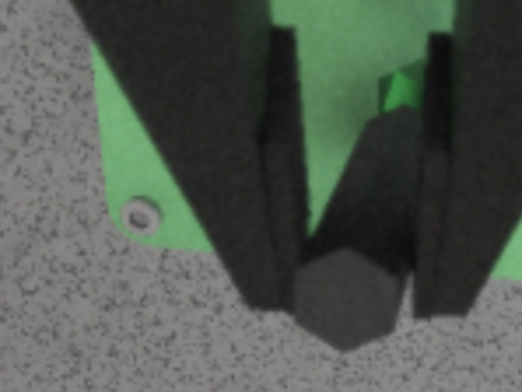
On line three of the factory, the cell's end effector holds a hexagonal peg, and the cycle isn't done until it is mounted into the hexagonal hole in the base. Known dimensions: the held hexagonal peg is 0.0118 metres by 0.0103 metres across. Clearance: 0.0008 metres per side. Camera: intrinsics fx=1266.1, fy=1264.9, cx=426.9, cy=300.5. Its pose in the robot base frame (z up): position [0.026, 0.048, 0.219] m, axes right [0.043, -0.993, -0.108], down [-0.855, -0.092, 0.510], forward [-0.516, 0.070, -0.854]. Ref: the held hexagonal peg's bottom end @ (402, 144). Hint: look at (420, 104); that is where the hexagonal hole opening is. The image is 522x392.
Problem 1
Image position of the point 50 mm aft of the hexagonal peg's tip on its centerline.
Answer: (347, 293)

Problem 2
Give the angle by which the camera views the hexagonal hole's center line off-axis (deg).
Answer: 22.9°

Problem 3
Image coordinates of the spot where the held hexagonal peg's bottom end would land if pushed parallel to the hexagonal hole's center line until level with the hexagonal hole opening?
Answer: (409, 123)

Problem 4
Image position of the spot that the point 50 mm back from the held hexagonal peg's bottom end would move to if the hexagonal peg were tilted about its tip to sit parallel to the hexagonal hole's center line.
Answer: (342, 338)

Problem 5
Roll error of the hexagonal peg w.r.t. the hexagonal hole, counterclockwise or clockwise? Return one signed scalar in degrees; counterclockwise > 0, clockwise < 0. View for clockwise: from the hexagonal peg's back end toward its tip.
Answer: 0.1

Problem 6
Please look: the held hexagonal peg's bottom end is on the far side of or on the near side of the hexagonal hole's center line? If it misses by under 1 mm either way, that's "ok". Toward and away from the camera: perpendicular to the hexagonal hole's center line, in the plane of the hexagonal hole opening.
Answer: far side

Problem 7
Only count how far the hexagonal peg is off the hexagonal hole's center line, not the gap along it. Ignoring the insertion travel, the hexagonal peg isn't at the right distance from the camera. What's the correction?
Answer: Bring it closer to the camera.

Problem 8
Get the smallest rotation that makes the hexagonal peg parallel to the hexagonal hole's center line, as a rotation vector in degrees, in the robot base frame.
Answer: [0, -6, 0]

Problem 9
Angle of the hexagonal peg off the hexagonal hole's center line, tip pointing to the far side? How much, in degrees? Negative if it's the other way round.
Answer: 6.1

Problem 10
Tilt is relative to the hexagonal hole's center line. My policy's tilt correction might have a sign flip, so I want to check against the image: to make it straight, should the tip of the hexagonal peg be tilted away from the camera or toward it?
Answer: The tip should be tilted toward the camera.

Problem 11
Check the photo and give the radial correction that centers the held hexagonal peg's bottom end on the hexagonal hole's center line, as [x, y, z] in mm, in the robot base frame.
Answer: [3.0, -1.4, 0.0]

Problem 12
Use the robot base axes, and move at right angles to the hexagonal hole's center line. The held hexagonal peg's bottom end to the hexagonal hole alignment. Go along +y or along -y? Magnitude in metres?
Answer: -y, 0.001 m

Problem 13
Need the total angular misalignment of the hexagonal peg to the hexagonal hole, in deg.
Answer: 6.1°

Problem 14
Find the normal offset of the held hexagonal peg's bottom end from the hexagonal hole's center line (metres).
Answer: 0.003 m
